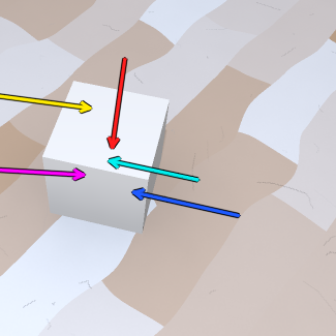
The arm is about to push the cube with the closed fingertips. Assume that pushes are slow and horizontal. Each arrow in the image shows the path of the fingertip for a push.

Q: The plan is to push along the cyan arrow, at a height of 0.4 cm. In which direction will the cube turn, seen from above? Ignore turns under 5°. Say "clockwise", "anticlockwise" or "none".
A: anticlockwise

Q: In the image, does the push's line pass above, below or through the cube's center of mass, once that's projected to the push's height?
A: Above it

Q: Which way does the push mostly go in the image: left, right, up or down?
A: left

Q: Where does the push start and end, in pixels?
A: From [197, 179] to [110, 160]
